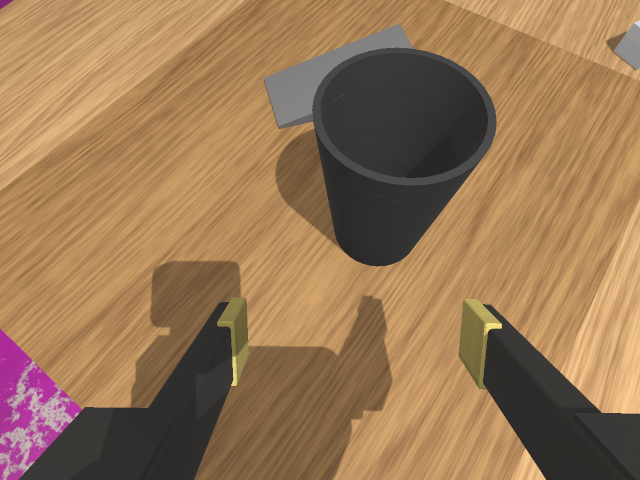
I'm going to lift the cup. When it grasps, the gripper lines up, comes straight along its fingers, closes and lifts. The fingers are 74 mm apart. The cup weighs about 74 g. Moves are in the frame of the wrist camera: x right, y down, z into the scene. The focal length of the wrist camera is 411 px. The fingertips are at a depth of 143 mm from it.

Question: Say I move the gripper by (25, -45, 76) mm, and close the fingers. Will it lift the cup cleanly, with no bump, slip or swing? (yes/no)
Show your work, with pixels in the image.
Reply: Open fingertips: (319, 213) and (458, 213)
Their height above the table: 47 mm
Way in: clear.
The fingers overlap it by 41 mm from their tips.
Width at the pads: 62 mm
Once gripped, the pads press on it about 10° from head-on.
Weight: about 74 g
Center of mass: (386, 183)
The pads can hold that.
Answer: yes

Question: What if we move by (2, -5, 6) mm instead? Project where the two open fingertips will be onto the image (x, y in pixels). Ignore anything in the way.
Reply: (256, 310) and (461, 311)

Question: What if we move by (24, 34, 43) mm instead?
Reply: (316, 381) and (479, 382)

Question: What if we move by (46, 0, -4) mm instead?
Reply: (379, 328) and (600, 330)

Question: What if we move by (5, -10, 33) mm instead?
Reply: (273, 287) and (445, 288)

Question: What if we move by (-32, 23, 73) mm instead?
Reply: (211, 340) and (351, 341)

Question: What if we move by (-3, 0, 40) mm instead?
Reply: (257, 307) and (423, 308)

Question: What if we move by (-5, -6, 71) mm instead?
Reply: (262, 286) and (404, 287)
